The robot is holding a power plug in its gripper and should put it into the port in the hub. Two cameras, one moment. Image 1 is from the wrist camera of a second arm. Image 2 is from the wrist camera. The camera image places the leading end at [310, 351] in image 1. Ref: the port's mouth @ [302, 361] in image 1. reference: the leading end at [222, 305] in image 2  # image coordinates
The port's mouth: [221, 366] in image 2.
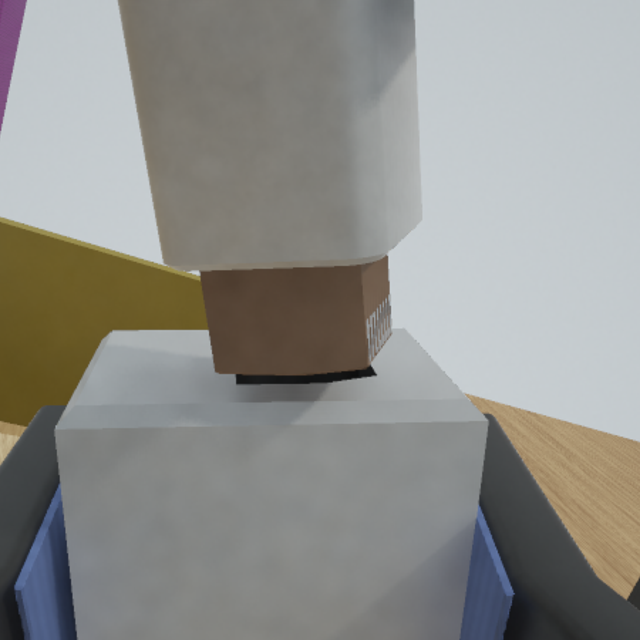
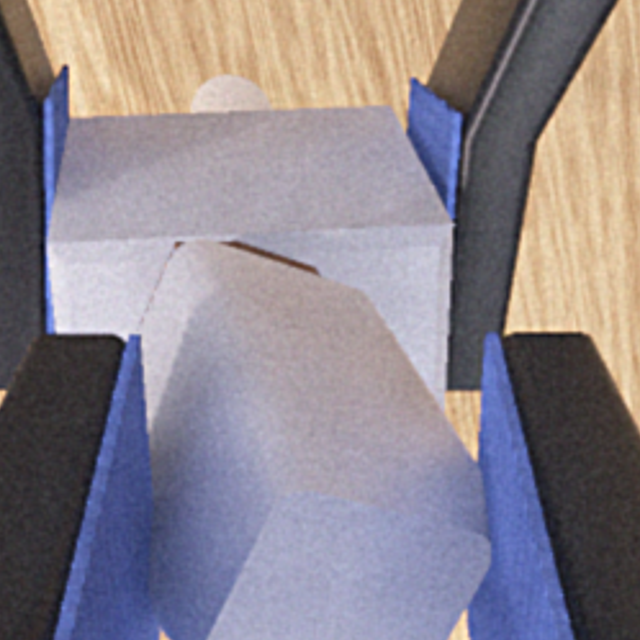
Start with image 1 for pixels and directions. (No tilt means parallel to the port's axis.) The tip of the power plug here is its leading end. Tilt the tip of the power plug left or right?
Left
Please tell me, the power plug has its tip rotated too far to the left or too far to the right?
Too far to the right.
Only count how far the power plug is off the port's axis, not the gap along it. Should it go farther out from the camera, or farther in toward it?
Farther out from the camera, 8.2 mm.
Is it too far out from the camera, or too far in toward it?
Too far in toward the camera, 8.2 mm.
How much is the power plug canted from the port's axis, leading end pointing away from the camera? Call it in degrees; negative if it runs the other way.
1
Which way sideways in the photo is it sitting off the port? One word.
right
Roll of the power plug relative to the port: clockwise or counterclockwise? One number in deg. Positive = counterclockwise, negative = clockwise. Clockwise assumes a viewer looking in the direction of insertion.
-25
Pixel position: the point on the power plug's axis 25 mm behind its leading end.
[278, 39]
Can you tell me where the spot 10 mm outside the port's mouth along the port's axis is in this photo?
[304, 262]
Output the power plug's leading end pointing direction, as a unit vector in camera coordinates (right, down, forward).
[0.11, 0.92, 0.38]
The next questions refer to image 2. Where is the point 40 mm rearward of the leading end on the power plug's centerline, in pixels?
[335, 580]
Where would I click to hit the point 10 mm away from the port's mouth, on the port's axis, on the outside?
[227, 422]
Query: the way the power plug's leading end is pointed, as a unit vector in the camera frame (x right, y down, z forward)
[-0.25, -0.43, 0.87]
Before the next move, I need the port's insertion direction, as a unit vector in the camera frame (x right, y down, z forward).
[-0.13, -0.45, 0.89]
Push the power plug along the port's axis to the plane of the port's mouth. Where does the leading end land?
[220, 288]
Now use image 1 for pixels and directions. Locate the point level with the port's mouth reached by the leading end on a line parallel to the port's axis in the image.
[309, 389]
